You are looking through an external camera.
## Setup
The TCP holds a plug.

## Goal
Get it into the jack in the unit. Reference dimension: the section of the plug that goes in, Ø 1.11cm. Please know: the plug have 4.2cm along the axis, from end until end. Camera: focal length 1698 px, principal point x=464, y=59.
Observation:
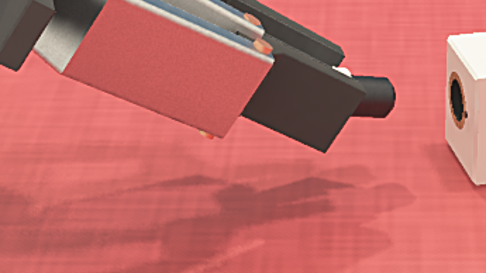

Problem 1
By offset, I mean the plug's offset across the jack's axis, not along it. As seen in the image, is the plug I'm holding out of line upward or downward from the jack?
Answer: upward

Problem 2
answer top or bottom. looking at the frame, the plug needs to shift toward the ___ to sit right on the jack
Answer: bottom

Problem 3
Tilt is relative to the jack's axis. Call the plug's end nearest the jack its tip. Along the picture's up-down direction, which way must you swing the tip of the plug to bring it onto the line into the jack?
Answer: Upward

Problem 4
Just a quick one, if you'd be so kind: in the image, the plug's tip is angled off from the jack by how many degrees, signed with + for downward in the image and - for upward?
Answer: +9.0°

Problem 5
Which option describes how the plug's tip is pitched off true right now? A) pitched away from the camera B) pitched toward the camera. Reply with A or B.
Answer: A

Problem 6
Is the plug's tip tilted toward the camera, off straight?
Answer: No.

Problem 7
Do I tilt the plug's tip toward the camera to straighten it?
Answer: Yes.
